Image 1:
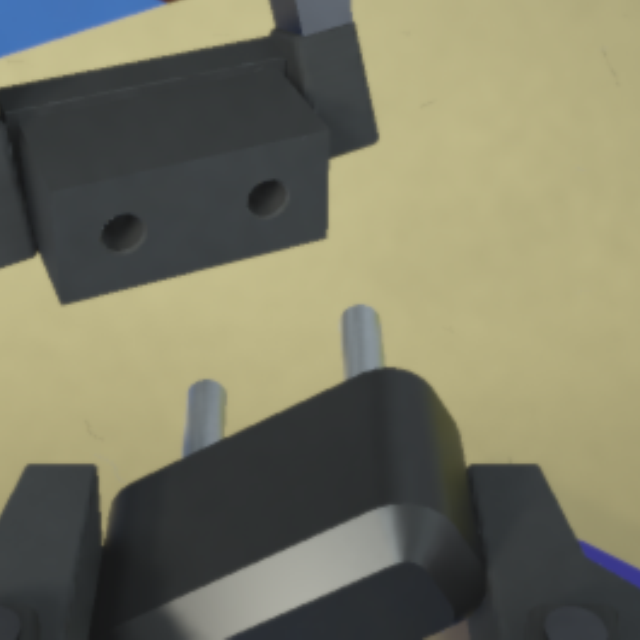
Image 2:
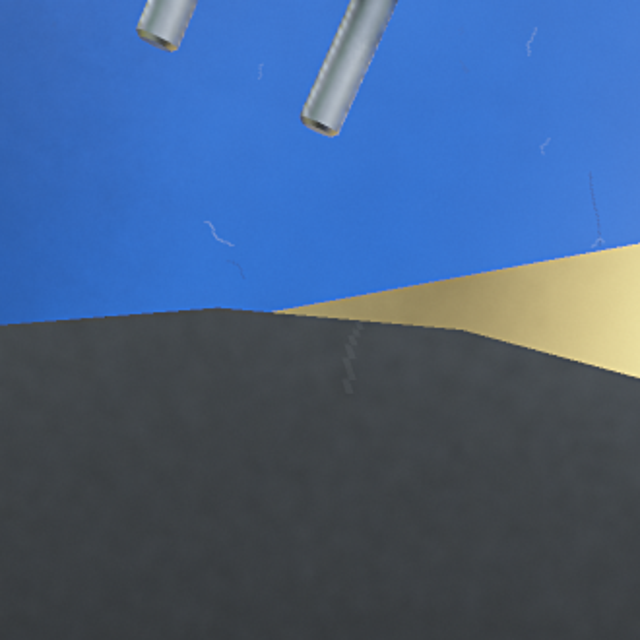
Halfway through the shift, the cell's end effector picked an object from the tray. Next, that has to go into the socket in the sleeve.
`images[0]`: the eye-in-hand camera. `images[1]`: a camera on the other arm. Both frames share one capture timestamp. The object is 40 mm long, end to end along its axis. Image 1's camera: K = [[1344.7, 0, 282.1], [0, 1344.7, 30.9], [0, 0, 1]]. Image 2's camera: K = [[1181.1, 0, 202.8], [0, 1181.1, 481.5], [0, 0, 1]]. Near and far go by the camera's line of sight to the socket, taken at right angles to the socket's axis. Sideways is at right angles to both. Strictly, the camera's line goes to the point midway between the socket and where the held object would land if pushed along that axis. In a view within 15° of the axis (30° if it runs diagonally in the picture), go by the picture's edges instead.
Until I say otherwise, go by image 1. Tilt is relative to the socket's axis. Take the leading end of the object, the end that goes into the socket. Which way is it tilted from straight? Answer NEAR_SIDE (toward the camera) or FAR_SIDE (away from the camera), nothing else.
FAR_SIDE
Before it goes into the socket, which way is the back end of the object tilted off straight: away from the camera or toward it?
The back end is tilted 14° toward the camera.
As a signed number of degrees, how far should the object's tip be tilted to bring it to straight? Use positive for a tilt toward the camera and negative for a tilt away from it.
+14°
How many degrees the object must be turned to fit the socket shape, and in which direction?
29° clockwise
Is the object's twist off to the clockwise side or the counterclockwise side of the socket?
counterclockwise
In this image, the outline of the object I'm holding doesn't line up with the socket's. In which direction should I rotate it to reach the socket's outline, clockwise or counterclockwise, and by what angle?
Clockwise, 29°.
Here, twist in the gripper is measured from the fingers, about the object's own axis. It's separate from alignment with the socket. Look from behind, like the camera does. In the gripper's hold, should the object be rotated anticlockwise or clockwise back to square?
It should be rotated clockwise by 30 degrees.
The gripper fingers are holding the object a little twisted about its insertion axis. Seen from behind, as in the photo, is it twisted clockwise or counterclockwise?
Counterclockwise
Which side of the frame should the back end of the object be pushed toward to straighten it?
Right
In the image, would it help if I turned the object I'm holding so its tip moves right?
No
